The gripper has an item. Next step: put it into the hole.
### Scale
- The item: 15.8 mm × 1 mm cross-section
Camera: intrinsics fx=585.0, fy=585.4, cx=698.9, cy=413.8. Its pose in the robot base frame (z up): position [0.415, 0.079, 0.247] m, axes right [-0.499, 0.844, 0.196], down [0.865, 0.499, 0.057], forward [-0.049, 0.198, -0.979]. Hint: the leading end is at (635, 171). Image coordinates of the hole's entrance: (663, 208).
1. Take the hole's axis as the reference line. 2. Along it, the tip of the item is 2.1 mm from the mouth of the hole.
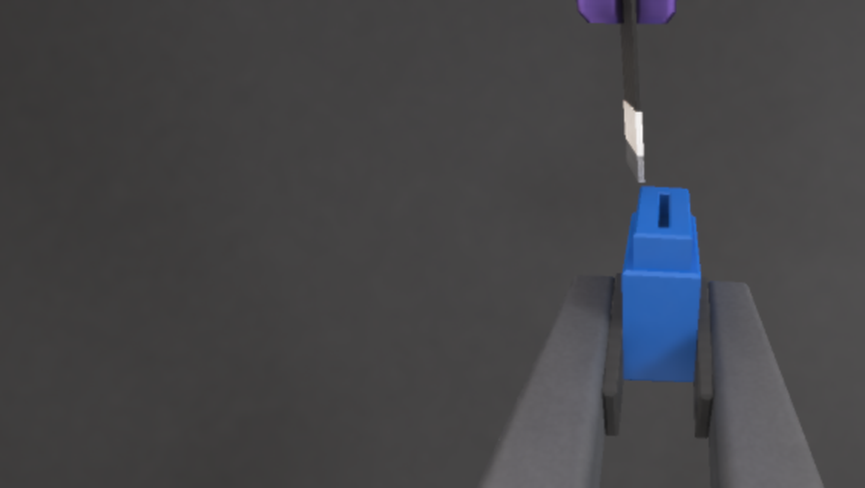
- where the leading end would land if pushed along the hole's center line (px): (635, 184)
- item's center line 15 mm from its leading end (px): (630, 69)
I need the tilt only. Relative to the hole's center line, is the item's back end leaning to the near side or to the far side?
far side
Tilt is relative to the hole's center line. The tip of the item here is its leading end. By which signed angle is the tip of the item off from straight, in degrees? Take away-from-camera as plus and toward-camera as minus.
-3°
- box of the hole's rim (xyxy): [657, 192, 669, 227]
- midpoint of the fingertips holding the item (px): (628, 23)
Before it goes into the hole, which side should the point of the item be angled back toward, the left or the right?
It should be angled back toward the left.
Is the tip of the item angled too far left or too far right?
Too far right
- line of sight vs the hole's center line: 72°
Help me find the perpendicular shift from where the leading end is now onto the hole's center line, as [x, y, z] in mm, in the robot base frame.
[4.0, 6.5, 10.3]
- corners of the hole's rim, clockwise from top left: (659, 192), (669, 192), (668, 227), (657, 226)
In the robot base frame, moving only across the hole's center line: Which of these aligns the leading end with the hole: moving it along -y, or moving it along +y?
+y
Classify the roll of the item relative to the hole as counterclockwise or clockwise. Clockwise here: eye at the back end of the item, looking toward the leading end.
counterclockwise
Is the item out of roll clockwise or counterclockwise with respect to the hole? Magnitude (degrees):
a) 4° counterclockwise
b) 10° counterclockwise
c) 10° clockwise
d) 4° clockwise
b
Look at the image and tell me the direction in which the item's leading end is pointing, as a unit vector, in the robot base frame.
[0.69, 0.52, -0.51]
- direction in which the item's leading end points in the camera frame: [-0.01, 0.83, 0.56]
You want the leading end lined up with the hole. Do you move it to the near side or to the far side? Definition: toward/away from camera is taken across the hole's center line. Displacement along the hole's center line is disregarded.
near side
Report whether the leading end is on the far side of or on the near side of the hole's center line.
far side
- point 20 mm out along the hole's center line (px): (668, 60)
